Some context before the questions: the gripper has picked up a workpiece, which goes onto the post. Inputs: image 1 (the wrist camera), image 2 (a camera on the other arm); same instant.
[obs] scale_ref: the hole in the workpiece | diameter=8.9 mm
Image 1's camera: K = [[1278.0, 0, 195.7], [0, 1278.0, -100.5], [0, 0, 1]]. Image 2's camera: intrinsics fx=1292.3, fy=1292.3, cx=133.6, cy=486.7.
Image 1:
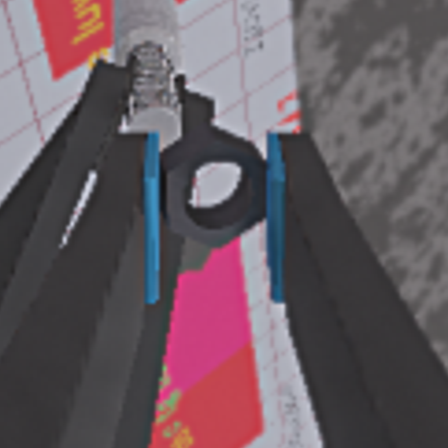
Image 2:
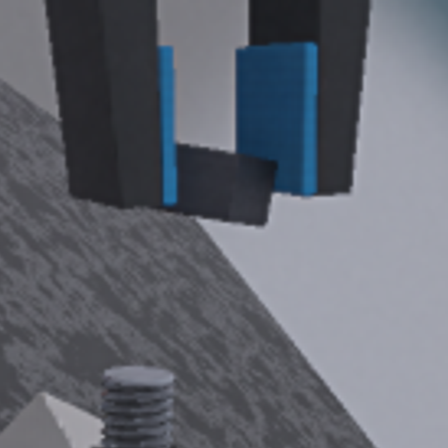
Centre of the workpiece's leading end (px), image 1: (206, 173)
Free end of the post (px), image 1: (154, 131)
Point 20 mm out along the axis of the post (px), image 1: (159, 192)
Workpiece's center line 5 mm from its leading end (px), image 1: (214, 190)
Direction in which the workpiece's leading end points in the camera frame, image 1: [-0.20, -0.20, 0.96]
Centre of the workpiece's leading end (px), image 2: (196, 215)
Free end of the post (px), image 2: (138, 373)
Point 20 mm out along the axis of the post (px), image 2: (144, 180)
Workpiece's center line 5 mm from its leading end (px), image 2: (204, 167)
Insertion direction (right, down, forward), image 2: [-0.03, 0.96, 0.28]
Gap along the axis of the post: 16 mm
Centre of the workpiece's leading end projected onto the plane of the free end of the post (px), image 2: (189, 369)
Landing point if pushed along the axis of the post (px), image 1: (198, 126)
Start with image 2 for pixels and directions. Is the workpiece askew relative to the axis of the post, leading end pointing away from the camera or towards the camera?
Towards
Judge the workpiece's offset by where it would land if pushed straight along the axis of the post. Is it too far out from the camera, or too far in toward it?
Too far out from the camera, 3 mm.
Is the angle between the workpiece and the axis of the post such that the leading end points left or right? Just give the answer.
Left
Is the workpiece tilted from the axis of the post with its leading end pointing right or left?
Left
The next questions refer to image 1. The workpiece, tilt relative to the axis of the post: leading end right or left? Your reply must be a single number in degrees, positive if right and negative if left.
-8.1
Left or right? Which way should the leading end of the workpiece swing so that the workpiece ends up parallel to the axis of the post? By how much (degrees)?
Right, 8.1°
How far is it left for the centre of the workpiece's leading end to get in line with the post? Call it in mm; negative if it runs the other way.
6
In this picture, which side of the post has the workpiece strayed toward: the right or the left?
It has strayed toward the right.
